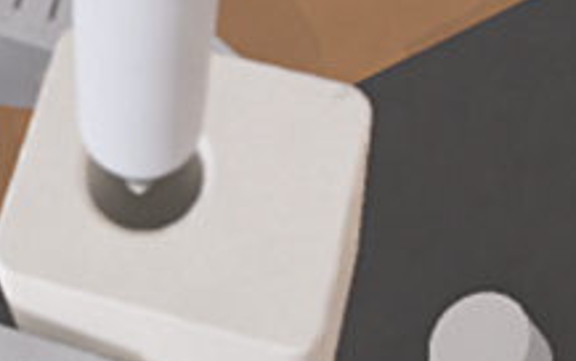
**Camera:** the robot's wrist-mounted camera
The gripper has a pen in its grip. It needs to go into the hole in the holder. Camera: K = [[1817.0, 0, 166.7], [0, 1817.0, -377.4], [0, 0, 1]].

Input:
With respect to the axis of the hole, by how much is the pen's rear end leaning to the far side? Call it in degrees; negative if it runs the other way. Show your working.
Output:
Leading end at (139, 186)
30 mm back along its center line: (143, 60)
If it were straight, that would be at (117, 54)
The difference has a component of 10.0 px to the near side
At about 11.55 px/mm, that's 10.0 / 11.55 = 0.9 mm
Its rear end leans asin(0.9 / 30) = 2° that way, so its leading end points to the far side
So: -2

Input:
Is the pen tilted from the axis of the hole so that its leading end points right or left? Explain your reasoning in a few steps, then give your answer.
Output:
Leading end at (139, 186)
30 mm back along its center line: (143, 60)
If it were straight, that would be at (117, 54)
The difference has a component of 24.6 px right
At about 12.34 px/mm, that's 24.6 / 12.34 = 2.0 mm
Its rear end leans asin(2.0 / 30) = 4° that way, so its leading end points left
So: left

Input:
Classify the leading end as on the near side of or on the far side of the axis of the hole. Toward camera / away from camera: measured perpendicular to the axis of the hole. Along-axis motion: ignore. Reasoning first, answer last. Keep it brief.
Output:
Leading end at (139, 186), hole at (144, 168)
Gap along the axis ≈ 5.5 mm
Pushed straight in, it lands at (142, 206)
Its miss has a component of 36.5 px to the near side
Scale that way ≈ 10.07 px/mm
Offset = 36.5 / 10.07 = 3.6 mm
So: near side

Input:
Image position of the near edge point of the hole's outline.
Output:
(154, 229)

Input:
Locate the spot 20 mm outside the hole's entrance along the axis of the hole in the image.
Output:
(132, 87)

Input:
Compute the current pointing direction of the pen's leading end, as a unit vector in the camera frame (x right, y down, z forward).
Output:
[-0.02, 0.59, 0.81]

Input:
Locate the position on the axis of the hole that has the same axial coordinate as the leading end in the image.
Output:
(141, 148)

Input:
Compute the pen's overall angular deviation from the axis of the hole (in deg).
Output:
4°
